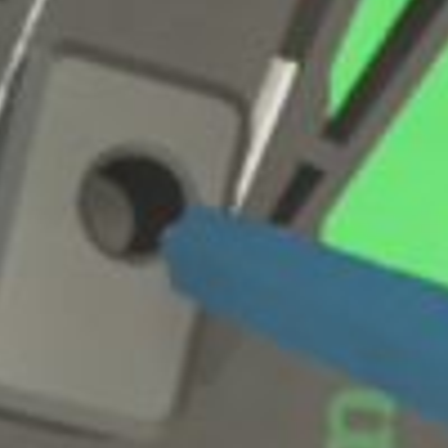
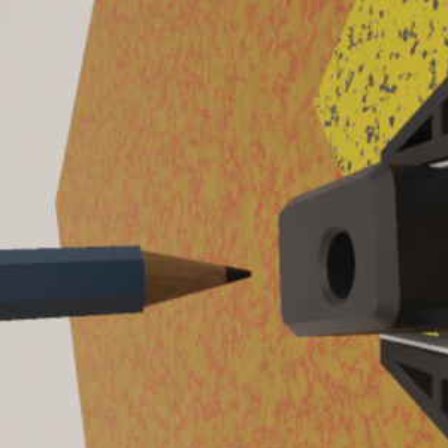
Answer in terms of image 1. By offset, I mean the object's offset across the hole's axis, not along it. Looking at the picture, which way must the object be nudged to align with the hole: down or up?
Up
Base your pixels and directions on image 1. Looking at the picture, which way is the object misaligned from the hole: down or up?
Down
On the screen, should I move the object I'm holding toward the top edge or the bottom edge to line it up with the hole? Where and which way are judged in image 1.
top
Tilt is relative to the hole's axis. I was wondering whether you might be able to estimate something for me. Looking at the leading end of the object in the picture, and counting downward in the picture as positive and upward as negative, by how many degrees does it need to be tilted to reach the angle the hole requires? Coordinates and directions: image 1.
+9°
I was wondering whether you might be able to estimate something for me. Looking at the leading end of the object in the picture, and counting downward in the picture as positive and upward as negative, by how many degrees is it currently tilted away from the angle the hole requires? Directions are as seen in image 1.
-9°
